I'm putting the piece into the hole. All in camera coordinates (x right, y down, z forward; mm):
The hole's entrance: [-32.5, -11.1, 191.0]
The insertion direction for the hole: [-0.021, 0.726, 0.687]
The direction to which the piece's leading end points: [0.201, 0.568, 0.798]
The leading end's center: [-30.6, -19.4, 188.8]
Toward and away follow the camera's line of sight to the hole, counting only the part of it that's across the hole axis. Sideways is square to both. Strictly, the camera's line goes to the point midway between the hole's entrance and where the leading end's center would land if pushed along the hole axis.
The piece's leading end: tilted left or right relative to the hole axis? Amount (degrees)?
right, 15 degrees
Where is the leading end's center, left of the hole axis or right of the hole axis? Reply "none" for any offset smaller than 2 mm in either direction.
right
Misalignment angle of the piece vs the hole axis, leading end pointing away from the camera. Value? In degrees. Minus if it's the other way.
9
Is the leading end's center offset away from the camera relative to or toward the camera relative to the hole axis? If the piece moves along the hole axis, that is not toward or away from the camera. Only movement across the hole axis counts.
away
